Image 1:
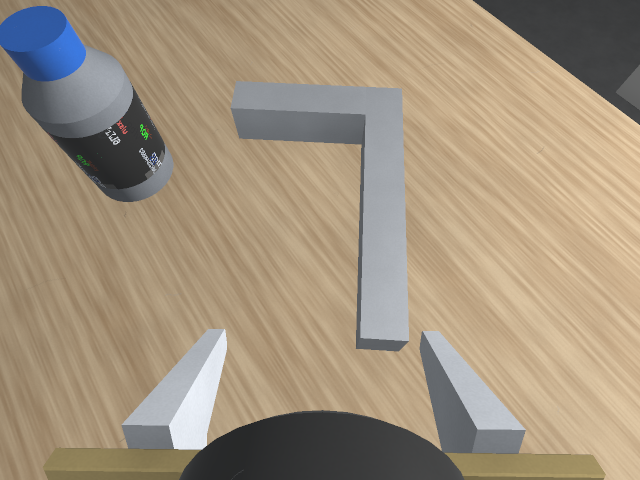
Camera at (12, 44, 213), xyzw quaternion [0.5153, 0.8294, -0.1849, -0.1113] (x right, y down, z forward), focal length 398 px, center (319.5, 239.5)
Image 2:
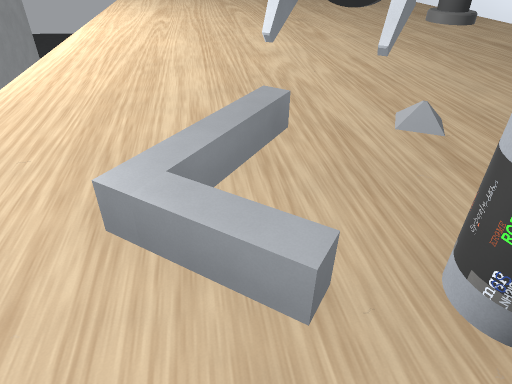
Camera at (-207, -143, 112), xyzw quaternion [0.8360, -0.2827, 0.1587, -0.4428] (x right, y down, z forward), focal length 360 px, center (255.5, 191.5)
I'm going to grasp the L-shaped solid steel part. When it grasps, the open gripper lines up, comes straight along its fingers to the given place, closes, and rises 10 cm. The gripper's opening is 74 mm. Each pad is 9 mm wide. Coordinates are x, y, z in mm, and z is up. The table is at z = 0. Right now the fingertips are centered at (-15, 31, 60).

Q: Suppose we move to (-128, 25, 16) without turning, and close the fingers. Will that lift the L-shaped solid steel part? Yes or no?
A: Yes
